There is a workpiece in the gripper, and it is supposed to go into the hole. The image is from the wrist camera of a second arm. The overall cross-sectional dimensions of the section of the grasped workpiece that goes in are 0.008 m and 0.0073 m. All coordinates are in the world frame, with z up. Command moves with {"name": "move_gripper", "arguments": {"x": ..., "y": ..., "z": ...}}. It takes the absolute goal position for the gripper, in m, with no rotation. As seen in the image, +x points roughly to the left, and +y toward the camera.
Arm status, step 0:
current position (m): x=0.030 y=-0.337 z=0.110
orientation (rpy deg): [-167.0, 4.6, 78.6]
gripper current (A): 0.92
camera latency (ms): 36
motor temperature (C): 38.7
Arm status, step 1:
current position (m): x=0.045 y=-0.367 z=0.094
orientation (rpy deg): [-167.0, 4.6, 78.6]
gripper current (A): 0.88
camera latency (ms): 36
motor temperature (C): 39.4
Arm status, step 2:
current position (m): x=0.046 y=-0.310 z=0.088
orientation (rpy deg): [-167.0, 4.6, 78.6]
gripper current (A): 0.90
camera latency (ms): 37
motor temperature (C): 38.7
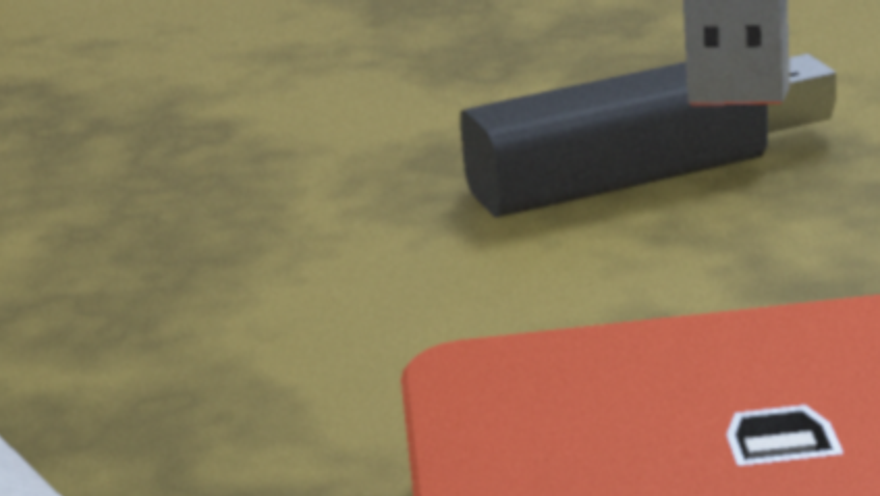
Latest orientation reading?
[-167.0, 4.6, 78.6]

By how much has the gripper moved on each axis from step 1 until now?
x=0.001 y=0.057 z=-0.006

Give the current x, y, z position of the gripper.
x=0.046 y=-0.310 z=0.088
